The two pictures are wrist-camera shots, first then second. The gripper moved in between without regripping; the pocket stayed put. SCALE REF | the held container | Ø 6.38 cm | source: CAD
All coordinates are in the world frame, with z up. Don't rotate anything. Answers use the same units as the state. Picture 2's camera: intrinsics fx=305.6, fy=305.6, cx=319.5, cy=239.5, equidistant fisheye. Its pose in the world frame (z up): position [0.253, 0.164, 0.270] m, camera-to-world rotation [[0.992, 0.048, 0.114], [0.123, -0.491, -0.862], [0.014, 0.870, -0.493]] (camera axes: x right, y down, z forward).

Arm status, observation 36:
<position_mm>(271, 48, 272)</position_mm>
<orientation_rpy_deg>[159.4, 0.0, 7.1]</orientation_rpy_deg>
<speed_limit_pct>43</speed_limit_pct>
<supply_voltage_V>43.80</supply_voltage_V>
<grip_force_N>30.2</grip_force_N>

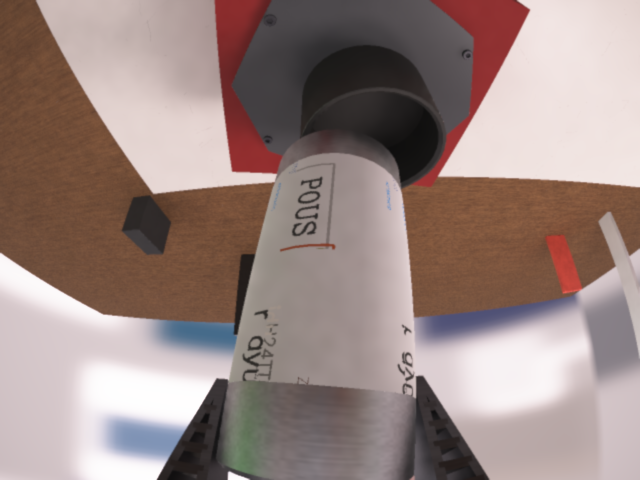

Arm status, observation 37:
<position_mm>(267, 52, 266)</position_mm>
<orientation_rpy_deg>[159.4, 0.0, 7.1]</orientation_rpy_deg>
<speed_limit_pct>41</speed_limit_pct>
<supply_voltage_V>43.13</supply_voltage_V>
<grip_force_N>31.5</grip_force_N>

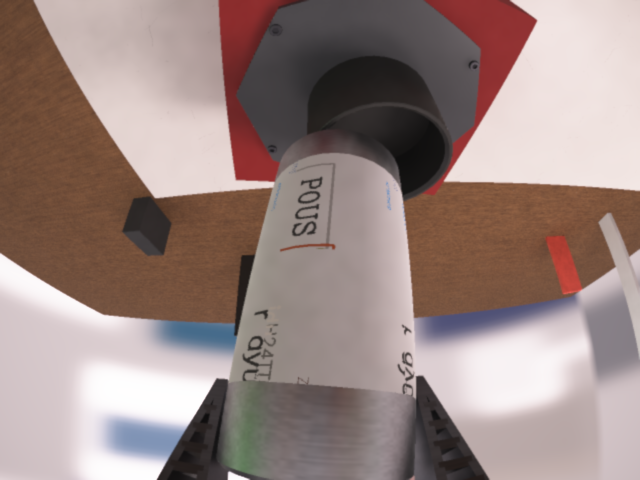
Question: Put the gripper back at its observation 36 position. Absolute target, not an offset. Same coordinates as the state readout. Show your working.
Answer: Now at (267, 52, 266)
Move by (4, -4, 6)
x: 267 + 4 = 271
y: 52 - 4 = 48
z: 266 + 6 = 272
Answer: (271, 48, 272)
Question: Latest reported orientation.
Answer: [159.4, 0.0, 7.1]
